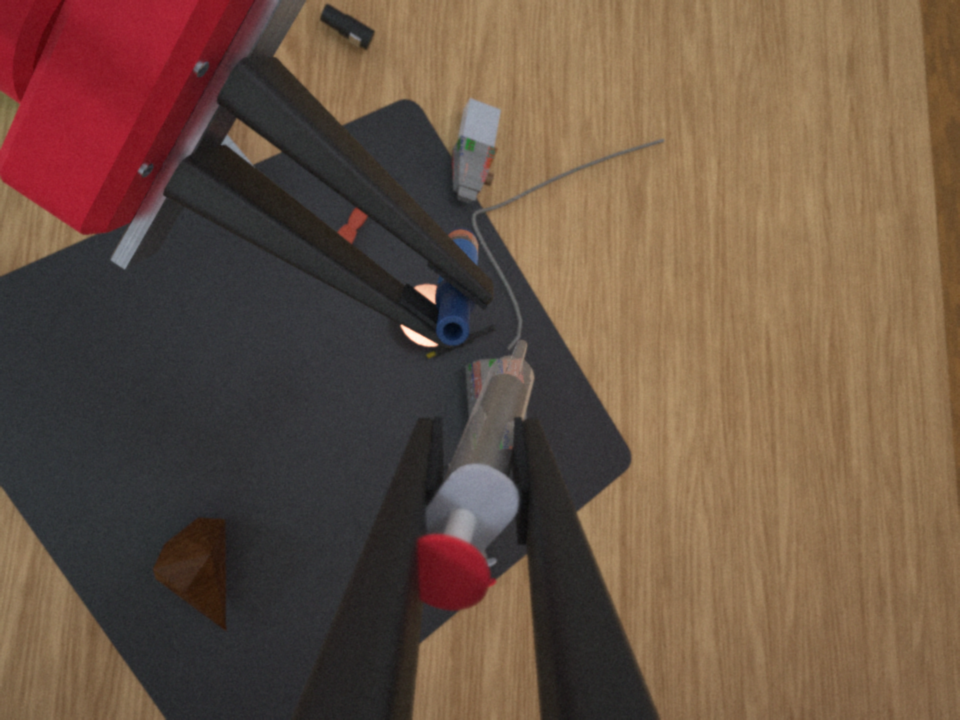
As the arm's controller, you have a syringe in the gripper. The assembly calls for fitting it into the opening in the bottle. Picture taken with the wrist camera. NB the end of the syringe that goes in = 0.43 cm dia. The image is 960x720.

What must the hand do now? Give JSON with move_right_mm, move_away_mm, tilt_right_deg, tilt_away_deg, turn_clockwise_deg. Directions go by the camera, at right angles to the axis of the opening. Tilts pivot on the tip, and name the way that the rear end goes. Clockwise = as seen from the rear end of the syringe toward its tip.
{"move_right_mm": -22.1, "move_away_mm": -5.1, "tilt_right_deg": 11, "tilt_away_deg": 3, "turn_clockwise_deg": 0}
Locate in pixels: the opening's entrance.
(452,331)
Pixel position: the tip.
(521,344)
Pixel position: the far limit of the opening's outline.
(453,340)
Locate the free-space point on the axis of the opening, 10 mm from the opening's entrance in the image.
(451,345)
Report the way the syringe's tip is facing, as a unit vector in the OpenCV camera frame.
[0.19, -0.41, 0.89]
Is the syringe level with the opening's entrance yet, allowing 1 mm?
yes
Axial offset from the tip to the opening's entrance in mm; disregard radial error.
0 mm
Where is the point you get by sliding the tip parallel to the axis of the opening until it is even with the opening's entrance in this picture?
(521,344)
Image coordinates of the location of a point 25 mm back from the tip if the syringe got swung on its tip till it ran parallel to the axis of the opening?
(527,383)
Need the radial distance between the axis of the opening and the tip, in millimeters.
23
